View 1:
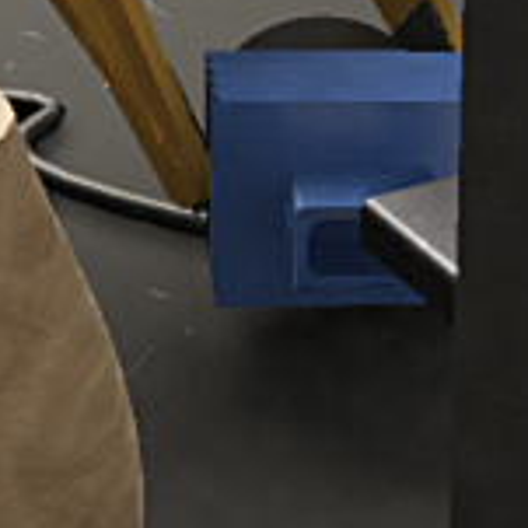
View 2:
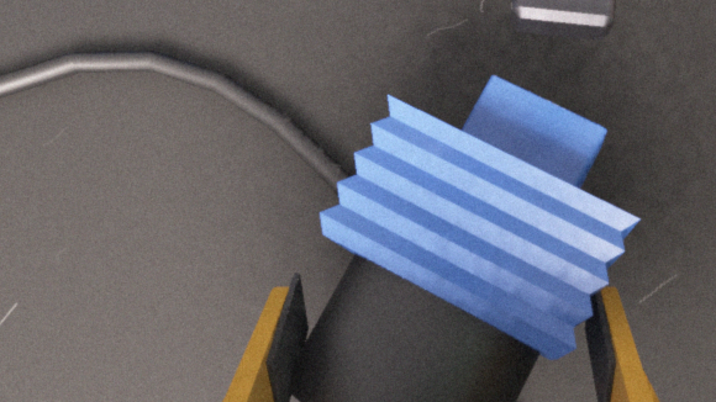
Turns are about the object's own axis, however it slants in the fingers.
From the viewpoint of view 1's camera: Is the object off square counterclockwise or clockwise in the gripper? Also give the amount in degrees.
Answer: 4° clockwise

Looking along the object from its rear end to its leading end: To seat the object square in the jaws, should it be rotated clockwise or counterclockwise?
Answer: clockwise

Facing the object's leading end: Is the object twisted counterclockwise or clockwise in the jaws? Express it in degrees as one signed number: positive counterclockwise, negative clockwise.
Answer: -4

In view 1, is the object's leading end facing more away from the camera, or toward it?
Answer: toward
